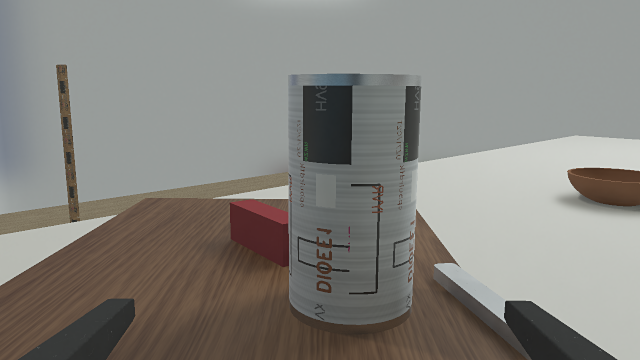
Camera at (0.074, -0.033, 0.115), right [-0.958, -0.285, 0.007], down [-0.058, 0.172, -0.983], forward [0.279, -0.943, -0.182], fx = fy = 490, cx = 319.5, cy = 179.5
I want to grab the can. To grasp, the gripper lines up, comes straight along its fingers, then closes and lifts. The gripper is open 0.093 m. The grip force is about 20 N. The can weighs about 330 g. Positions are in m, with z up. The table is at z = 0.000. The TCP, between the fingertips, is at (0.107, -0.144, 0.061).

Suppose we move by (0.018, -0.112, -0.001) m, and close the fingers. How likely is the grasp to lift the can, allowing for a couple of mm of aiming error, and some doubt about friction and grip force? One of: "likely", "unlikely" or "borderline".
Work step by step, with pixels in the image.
Open fingertips: (252, 206) and (447, 207)
Their height above the table: 0.060 m
Way in: clear.
The fingers overlap it by 0.010 m from their tips.
They meet a corner or a slope.
That's too steep for friction to hold.
Answer: unlikely

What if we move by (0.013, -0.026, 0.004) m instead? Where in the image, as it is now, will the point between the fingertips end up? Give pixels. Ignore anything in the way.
(305, 254)

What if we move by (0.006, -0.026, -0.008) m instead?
(323, 295)

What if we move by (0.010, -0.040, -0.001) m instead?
(326, 257)
